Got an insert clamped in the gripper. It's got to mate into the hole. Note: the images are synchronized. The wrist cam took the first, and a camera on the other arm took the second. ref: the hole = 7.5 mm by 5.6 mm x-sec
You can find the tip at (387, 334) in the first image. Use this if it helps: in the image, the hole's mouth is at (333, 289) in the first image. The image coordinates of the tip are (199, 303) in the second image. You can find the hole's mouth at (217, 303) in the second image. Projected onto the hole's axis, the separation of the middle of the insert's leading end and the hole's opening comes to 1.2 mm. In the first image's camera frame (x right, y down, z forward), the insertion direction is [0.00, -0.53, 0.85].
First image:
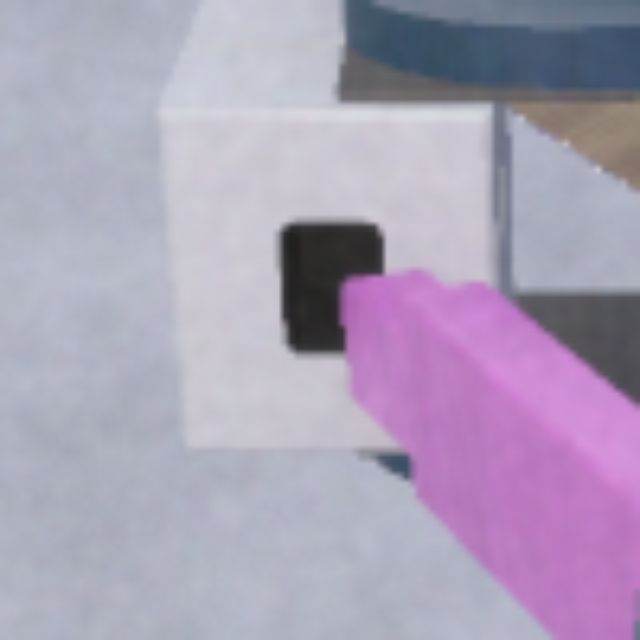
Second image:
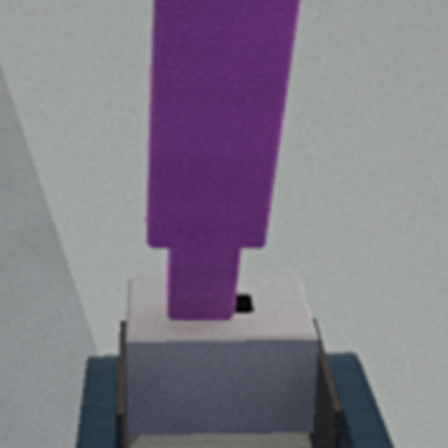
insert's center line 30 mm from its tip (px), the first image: (606, 534)
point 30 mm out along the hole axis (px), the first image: (277, 529)
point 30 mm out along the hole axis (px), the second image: (221, 4)
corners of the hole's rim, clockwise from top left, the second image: (181, 294), (250, 293), (254, 313), (183, 314)
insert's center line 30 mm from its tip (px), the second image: (220, 50)
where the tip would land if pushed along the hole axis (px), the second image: (199, 314)
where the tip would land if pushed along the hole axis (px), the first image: (389, 325)

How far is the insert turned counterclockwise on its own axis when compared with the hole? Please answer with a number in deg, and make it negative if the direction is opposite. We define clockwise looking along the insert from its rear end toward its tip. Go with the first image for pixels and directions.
1

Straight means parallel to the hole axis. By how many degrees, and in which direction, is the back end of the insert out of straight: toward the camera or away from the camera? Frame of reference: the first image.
8°, toward the camera

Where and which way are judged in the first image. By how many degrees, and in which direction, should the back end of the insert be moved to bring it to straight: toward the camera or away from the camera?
8°, away from the camera

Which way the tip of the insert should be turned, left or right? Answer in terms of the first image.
It should be turned to the right.

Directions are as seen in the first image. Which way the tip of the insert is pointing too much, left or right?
It points too much to the left.

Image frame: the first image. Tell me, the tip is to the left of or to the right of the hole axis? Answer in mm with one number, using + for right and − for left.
3.3

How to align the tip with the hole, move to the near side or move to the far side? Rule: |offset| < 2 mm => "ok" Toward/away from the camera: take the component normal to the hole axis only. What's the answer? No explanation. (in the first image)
ok

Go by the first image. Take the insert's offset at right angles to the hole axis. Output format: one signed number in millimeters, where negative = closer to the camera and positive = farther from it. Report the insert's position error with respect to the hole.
1.3

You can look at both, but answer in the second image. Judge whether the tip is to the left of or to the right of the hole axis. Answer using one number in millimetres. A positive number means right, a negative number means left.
-1.9

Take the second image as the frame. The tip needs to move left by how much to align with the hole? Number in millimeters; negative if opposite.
-1.9
